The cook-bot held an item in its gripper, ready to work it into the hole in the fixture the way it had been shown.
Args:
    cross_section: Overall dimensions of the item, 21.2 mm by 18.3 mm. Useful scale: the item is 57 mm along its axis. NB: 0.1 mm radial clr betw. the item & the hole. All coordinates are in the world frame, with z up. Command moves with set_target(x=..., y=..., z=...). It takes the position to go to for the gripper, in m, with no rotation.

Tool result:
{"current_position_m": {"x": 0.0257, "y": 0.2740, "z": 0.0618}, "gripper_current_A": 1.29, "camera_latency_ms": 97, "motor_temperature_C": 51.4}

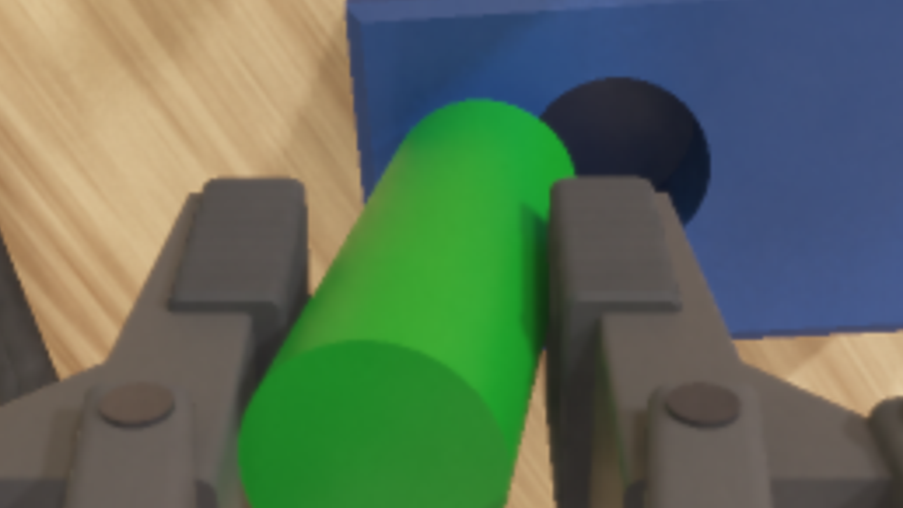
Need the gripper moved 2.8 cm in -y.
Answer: set_target(x=0.0257, y=0.2460, z=0.0618)
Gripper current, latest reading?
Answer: 1.29 A
